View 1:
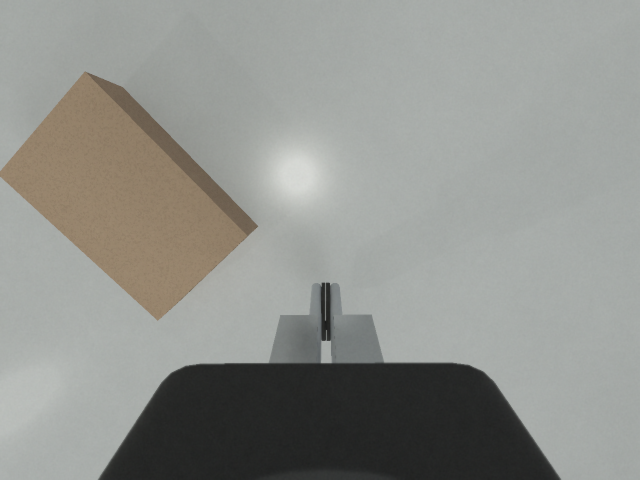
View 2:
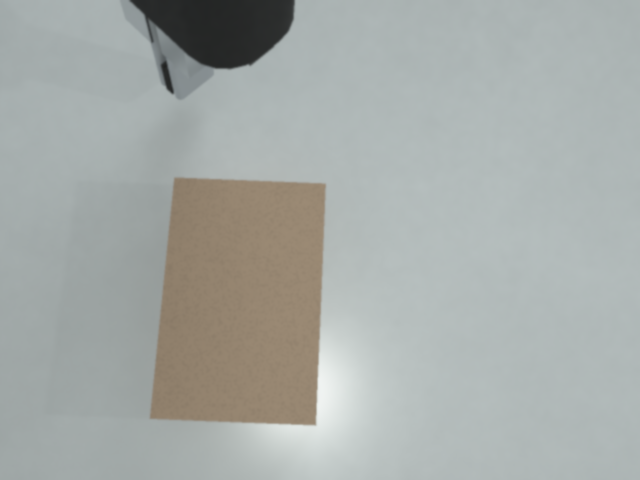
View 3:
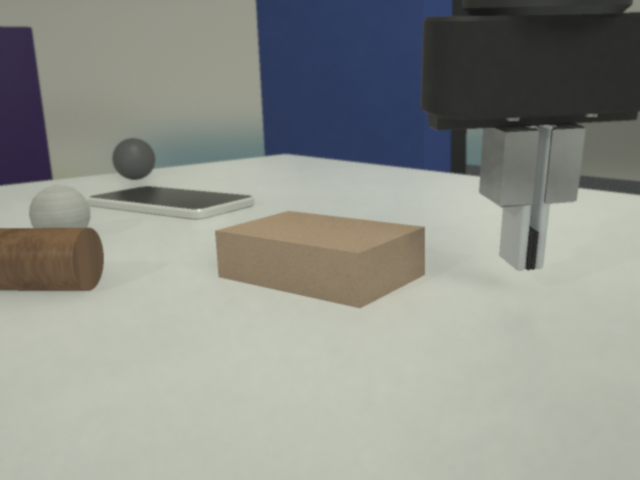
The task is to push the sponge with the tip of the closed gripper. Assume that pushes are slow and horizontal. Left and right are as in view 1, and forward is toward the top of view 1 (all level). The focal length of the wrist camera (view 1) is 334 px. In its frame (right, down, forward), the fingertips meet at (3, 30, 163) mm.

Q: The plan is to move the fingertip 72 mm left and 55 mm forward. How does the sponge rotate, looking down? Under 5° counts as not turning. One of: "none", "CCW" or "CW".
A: CCW
